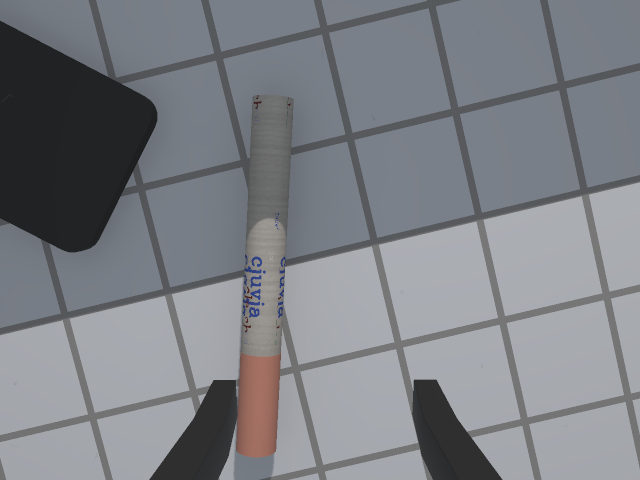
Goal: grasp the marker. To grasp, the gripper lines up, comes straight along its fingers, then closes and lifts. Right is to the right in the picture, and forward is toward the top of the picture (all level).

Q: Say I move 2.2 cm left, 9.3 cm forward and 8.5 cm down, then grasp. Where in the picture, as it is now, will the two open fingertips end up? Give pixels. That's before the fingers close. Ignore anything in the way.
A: (207, 97) and (327, 97)

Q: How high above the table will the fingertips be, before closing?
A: 0.6 cm

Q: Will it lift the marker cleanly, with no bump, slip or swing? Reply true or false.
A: true

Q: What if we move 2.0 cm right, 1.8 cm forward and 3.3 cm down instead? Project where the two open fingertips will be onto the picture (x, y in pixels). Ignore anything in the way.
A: (314, 309) and (463, 309)

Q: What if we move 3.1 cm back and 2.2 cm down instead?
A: (247, 474) and (401, 473)
